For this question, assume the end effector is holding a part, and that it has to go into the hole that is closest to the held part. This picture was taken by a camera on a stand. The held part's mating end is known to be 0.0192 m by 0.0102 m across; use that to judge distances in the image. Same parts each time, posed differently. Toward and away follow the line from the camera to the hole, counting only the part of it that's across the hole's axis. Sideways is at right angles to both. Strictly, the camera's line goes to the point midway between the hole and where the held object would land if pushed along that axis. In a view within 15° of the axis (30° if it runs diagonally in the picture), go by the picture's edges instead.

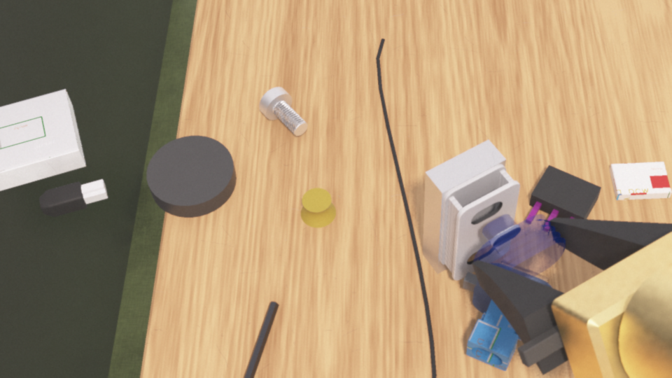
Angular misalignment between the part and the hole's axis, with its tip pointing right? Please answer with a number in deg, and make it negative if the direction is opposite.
0
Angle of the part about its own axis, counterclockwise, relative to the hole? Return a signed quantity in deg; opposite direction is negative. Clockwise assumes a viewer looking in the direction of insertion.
0
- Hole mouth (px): (486, 213)
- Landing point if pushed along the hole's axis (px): (486, 213)

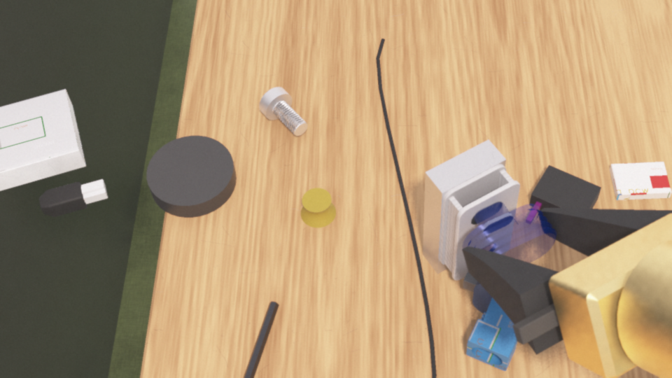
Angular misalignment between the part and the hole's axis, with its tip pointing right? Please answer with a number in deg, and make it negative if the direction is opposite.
+5
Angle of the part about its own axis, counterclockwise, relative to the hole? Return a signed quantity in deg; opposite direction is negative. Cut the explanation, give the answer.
+2
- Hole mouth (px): (486, 213)
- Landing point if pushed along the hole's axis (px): (487, 209)
